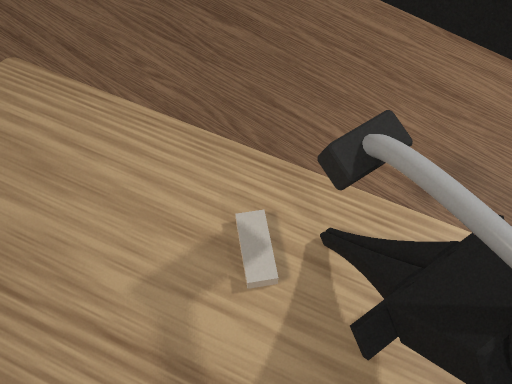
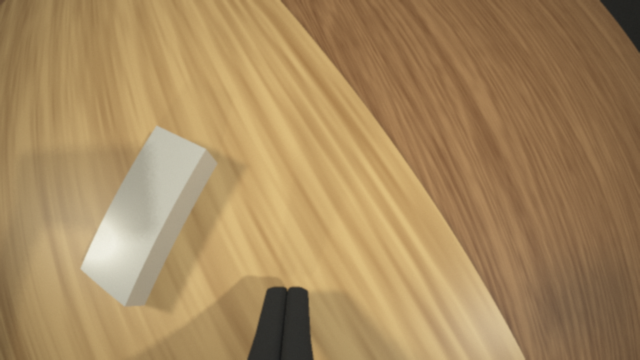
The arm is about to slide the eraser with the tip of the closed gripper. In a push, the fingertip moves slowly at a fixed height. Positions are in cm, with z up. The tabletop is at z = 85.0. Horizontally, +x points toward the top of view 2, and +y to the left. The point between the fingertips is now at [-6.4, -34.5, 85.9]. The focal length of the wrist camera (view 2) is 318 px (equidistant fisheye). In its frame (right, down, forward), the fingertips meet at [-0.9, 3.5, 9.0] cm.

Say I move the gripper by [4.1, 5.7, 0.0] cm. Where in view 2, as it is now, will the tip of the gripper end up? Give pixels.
[139, 169]

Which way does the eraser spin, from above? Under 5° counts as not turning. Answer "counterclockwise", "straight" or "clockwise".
counterclockwise
